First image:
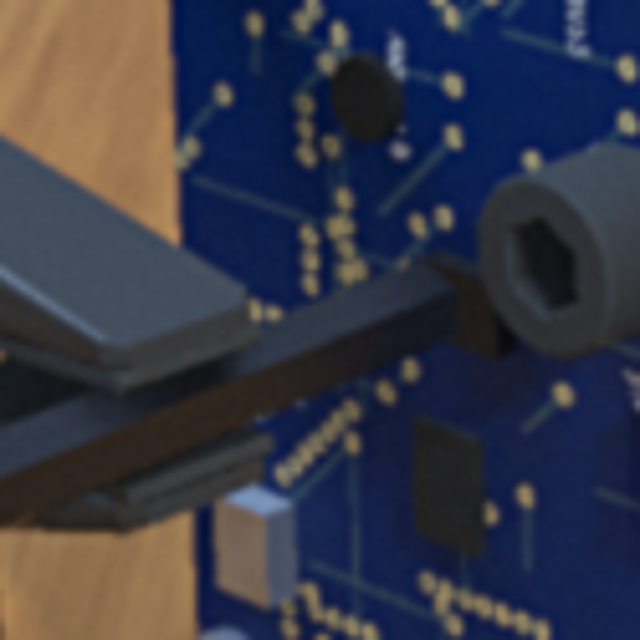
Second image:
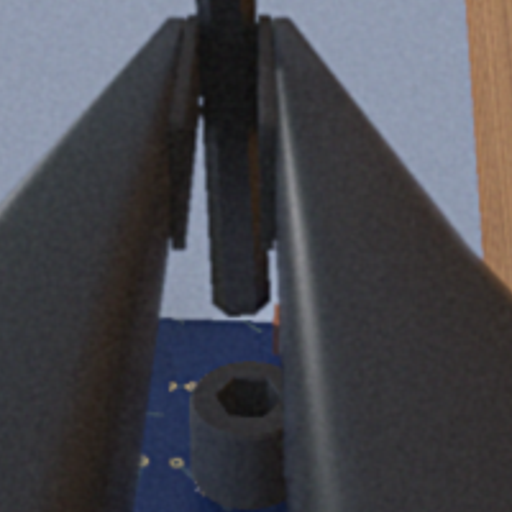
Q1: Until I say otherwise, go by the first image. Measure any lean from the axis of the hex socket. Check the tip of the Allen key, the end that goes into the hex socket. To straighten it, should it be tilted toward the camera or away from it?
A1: Toward the camera
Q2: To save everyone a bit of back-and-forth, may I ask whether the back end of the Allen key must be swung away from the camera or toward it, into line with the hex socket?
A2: Away
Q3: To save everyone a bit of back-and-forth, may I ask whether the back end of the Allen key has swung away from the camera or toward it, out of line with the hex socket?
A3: Toward
